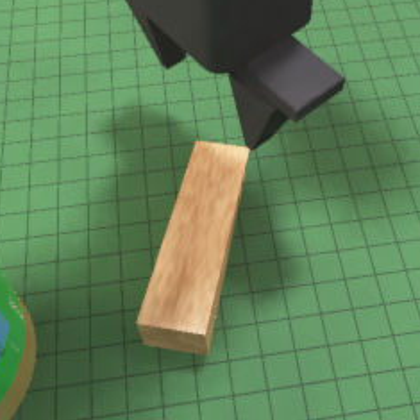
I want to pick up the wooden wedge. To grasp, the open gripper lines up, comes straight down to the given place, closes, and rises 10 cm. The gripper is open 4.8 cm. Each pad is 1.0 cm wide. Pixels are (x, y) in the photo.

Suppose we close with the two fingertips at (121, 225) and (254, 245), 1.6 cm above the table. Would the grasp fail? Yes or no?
Yes
